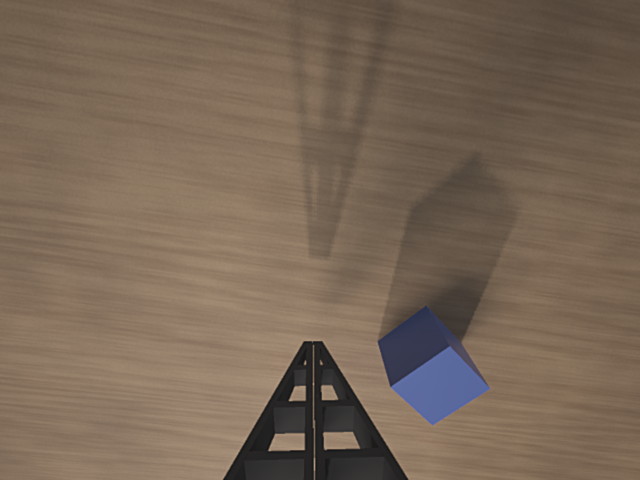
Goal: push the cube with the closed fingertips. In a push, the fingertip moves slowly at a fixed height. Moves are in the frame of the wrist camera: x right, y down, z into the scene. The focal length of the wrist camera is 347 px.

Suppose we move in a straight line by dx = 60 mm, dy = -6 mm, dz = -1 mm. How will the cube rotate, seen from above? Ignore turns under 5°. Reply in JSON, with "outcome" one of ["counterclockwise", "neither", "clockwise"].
{"outcome": "clockwise"}

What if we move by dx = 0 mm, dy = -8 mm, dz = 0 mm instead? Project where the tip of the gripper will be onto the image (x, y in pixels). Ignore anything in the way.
[313, 326]

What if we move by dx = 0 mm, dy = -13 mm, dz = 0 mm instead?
[313, 314]

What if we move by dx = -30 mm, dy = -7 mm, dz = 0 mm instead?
[241, 327]
